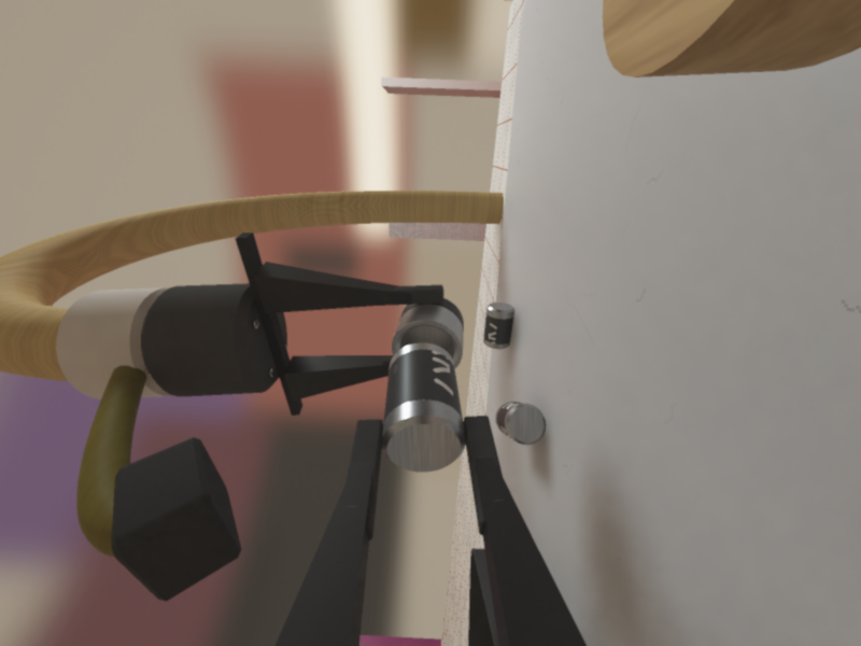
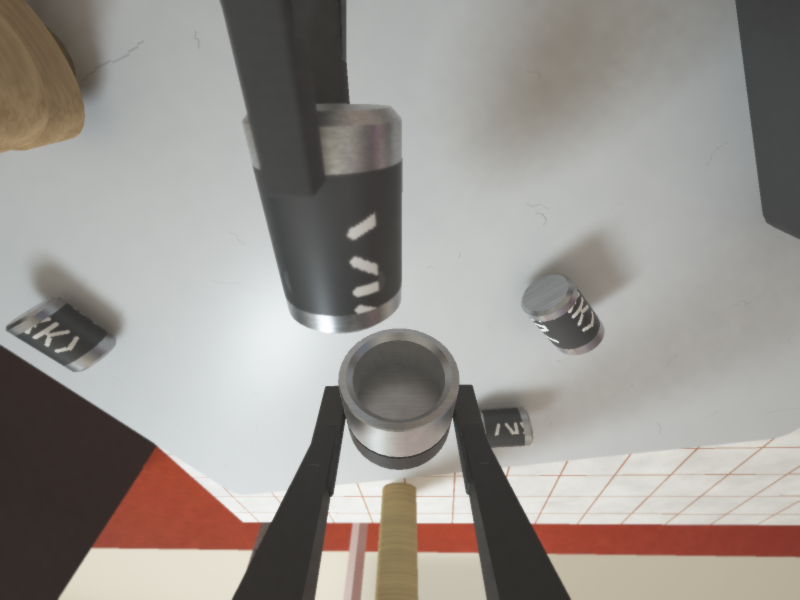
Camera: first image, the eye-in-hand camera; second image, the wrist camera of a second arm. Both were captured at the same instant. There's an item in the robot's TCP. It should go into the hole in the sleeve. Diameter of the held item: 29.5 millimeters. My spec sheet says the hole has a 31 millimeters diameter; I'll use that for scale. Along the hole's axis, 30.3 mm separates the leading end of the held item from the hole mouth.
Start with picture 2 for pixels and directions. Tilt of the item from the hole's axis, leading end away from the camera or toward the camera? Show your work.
If it were straight, the item would be seen about 48° from end-on
It's seen about 56° from end-on
Its tail end leans 56 - 48 = 8° away from the camera, so its leading end points toward the camera
Answer: toward
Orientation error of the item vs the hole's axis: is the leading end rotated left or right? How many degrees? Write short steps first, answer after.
Leading end at x=346, y=302
30 mm back along its center line: x=333, y=188
If it were straight, that would be at x=329, y=194
The difference has a component of 2.7 px right
At about 4.84 px/mm, that's 2.7 / 4.84 = 0.6 mm
Its tail end leans asin(0.6 / 30) = 1° that way, so its leading end points left
Answer: left, 1 degree
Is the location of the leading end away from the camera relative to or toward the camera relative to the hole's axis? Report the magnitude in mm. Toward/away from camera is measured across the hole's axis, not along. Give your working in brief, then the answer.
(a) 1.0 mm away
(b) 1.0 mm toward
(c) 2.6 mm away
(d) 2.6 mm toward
Picture 2: leading end at x=346, y=302, hole at x=398, y=372
Picture 1: leading end at x=421, y=366, hole at x=426, y=351
Let g be the gap along the axis, d the offset away from picture 2's camera, and s the offset to the right in picture 2
s ≈ -13.6 mm
In picture 2 it looks 18.3 mm out along the axis: 0.57 g + 0.82 d + 0.09 s = 18.3
In picture 1 it looks 7.3 mm out along the axis: 0.6 g - 0.21 d + 0.77 s = 7.3
Solving: g = 30.5 mm, d = 2.6 mm
Answer: c
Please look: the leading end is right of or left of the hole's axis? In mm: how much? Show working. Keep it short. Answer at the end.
Leading end at x=346, y=302, hole at x=398, y=372
Gap along the axis ≈ 30.3 mm
Pushed straight in, it lands at x=357, y=369
Its miss has a component of 41.1 px left
Scale that way ≈ 3.02 px/mm
Offset = 41.1 / 3.02 = 13.6 mm
Answer: left, 13.6 mm
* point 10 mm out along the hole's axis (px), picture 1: x=424, y=362
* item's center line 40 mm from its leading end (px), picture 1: x=423, y=438
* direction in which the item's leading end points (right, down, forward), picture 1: [-0.04, -0.53, 0.85]
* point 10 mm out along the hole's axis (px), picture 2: x=398, y=353
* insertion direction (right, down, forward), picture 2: [0.00, 0.74, 0.67]
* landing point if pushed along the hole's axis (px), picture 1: x=428, y=330
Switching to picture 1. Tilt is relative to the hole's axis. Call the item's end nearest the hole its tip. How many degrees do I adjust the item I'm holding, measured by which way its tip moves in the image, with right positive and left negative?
8°
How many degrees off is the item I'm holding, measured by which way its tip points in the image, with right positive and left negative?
-8°
